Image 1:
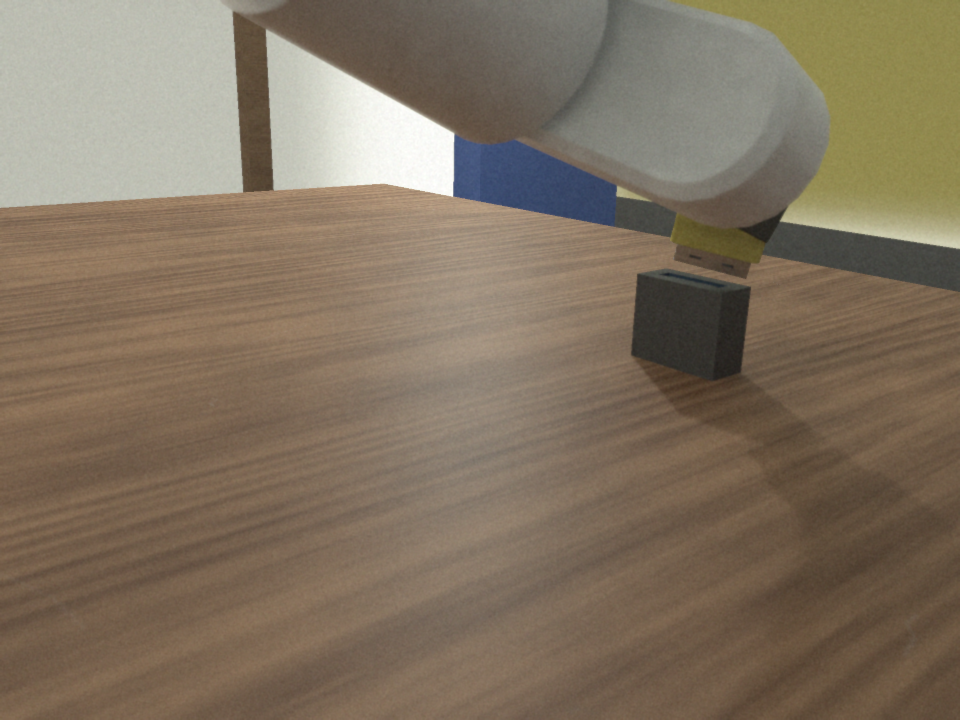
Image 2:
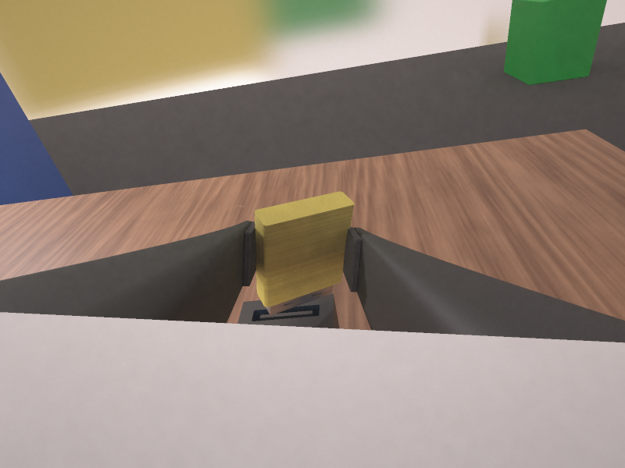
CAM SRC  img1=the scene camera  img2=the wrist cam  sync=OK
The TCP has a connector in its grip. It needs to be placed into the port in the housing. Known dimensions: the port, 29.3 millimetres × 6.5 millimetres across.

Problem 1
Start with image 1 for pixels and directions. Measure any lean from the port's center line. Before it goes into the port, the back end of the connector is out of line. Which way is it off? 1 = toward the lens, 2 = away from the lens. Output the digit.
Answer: 1
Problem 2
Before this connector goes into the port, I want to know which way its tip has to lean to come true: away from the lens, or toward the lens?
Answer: Toward the lens
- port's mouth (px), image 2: [285, 313]
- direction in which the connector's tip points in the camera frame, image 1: [-0.13, 0.86, 0.50]
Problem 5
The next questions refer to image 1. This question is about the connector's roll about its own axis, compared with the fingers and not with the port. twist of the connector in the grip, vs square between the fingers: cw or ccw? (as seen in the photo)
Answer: ccw
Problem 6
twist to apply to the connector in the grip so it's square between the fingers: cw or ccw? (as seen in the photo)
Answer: cw
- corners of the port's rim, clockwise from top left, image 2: [254, 310], [319, 304], [319, 315], [251, 321]
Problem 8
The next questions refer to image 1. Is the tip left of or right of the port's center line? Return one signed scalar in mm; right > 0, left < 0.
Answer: 6.2
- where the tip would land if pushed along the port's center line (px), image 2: [302, 310]
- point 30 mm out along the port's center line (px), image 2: [270, 258]
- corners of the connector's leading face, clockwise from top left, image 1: [675, 255], [747, 273], [746, 279], [672, 260]
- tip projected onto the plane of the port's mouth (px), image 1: [708, 283]
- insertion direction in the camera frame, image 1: [-0.02, 0.95, 0.31]
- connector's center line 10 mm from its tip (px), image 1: [716, 243]
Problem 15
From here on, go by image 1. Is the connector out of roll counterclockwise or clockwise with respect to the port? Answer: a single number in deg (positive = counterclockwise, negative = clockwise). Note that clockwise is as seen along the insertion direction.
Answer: 30
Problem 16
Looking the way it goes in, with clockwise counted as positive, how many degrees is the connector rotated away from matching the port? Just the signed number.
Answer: -30
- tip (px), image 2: [299, 299]
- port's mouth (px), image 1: [692, 279]
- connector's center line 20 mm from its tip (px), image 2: [301, 264]
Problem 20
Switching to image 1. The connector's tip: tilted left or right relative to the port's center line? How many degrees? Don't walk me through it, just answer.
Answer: left, 9°
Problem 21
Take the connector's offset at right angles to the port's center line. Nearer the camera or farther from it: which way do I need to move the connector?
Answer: Farther from it.
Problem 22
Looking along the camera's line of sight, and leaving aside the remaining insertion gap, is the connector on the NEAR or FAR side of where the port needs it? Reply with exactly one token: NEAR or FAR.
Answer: NEAR
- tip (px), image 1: [710, 266]
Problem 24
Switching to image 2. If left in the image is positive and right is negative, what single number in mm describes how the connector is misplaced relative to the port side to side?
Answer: -7.0 mm
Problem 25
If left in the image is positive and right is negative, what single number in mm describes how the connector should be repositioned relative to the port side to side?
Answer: +7.0 mm
